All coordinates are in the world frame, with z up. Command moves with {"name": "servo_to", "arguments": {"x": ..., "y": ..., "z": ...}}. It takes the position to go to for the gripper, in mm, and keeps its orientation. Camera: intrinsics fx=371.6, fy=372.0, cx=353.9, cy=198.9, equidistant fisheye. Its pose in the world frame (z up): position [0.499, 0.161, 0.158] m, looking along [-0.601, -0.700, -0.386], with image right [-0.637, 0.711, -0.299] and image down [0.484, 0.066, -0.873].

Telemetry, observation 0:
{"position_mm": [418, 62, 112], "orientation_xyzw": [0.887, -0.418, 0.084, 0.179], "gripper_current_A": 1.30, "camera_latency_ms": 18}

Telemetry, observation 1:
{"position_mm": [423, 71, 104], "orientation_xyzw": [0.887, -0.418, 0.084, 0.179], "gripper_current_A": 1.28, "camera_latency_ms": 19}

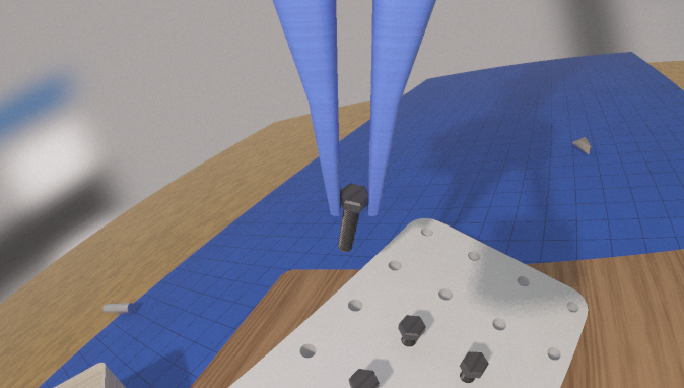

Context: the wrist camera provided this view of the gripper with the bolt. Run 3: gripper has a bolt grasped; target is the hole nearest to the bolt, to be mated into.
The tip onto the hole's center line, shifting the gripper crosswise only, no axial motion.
{"name": "servo_to", "arguments": {"x": 426, "y": 79, "z": 101}}

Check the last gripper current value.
1.28 A

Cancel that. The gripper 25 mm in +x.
{"name": "servo_to", "arguments": {"x": 448, "y": 71, "z": 104}}
